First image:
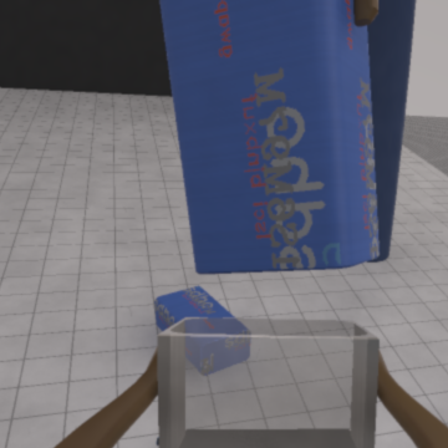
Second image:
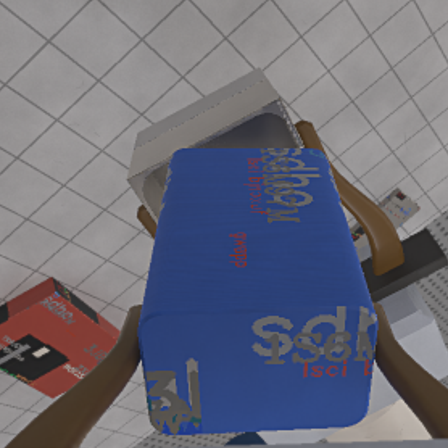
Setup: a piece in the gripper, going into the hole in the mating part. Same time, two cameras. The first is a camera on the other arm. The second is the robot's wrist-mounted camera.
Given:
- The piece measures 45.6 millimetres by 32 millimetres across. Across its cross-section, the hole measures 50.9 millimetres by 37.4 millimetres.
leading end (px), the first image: (289, 265)
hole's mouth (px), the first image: (270, 326)
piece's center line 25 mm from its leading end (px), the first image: (281, 172)
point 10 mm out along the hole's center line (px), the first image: (271, 290)
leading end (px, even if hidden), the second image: (250, 198)
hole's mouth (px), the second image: (234, 194)
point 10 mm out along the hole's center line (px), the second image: (237, 204)
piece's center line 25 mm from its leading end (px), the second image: (252, 239)
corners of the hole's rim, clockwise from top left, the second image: (132, 181), (278, 103), (329, 205), (195, 276)
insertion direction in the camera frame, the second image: [-0.19, -0.46, 0.87]
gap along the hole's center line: 17 mm
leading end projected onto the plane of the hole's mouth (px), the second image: (245, 181)
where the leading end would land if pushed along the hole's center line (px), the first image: (288, 325)
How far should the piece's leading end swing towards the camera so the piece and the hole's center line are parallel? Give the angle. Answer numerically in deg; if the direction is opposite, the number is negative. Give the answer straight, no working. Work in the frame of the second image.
-6
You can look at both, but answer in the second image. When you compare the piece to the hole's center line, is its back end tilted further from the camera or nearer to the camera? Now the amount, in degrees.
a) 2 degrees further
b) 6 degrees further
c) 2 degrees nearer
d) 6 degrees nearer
b
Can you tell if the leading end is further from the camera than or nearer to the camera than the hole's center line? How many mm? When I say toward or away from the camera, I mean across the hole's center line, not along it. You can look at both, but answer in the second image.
nearer, 3 mm
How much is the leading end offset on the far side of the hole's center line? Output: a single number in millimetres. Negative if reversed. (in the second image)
-3
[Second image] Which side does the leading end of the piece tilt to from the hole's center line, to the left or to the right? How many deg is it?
right, 5 degrees
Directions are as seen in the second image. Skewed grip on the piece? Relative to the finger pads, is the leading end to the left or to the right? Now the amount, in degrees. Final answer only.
left, 2 degrees
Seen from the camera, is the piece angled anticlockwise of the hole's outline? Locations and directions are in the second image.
No
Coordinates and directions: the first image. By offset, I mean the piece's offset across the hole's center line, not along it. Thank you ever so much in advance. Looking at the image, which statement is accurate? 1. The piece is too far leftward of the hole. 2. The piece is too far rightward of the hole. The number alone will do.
2
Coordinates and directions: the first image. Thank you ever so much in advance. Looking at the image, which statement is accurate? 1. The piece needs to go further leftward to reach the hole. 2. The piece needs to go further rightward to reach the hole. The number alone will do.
1
